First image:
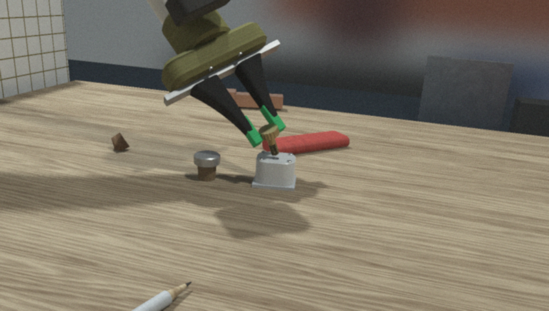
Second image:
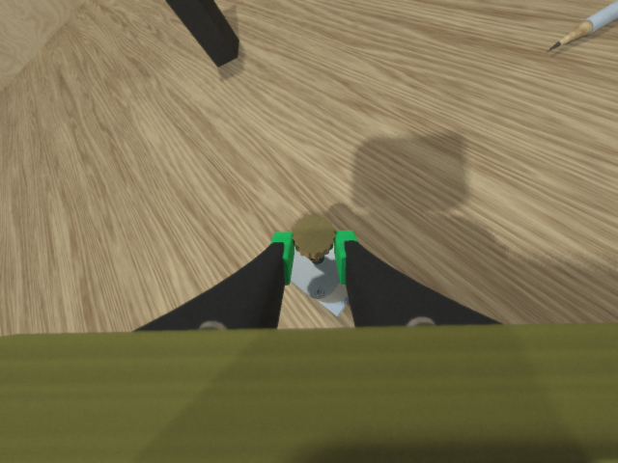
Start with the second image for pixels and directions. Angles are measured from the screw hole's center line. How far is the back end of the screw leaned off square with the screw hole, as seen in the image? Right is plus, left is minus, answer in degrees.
22°
